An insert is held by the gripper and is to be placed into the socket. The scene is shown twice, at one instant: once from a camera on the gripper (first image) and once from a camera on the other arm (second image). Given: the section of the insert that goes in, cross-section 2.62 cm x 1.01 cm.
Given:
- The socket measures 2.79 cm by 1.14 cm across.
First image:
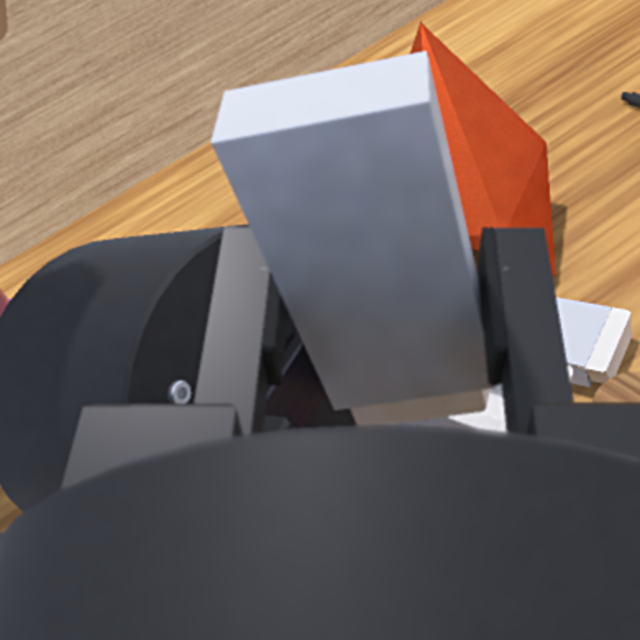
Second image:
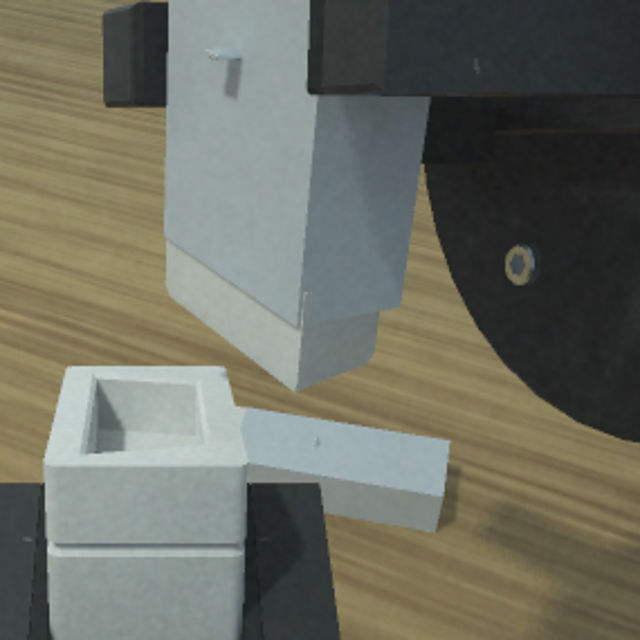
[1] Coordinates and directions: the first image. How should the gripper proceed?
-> Tilt the insert's rear end 10 degrees to the right and 4 degrees nearer to the camera, pivoting on its tip. Twist it 26 degrees clockwise, as seen from its rear end. Shift the insert 7.4 mm to the right and 10.2 mm further from the camera. Then guide it straight in.
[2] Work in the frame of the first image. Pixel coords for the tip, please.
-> (422, 396)
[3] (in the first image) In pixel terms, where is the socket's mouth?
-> (464, 374)
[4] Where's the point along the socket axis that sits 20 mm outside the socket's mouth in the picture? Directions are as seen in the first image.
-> (464, 304)
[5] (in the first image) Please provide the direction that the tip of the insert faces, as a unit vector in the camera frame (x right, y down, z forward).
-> [0.22, 0.70, 0.68]
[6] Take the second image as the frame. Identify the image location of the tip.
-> (269, 332)
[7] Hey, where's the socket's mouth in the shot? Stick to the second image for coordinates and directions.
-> (145, 409)
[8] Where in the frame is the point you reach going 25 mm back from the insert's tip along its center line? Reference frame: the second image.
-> (289, 66)
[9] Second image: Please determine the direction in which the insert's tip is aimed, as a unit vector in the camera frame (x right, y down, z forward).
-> [-0.01, 0.83, 0.55]
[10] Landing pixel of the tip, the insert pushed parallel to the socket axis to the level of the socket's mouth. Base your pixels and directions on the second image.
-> (265, 416)
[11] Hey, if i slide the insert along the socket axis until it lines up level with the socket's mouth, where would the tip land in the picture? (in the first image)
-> (423, 424)
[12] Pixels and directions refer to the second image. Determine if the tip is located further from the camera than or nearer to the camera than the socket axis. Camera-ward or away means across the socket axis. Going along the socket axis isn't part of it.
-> nearer
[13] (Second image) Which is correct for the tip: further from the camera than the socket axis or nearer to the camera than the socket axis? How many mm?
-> nearer, 1.9 mm
